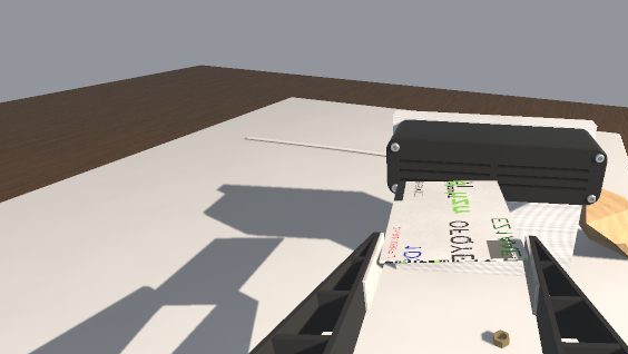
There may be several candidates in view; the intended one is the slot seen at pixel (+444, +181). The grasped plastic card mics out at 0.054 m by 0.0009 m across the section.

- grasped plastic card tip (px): [447, 181]
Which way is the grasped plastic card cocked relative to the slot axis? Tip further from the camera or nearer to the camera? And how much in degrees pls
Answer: 5 degrees further
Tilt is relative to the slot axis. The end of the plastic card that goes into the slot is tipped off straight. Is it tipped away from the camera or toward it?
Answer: away
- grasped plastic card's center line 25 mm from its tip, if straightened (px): [445, 202]
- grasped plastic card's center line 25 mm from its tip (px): [449, 198]
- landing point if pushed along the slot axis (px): [449, 166]
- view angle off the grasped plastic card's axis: 19 degrees
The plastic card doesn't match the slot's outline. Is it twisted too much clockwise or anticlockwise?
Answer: anticlockwise
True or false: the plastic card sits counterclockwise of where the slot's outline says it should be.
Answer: True.
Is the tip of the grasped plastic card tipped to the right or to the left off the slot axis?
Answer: left
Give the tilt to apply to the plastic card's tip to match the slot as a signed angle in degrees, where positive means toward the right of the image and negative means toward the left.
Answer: +4°
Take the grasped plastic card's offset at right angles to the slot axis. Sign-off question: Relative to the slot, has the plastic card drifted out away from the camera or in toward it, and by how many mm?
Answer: In toward the camera, 11 mm
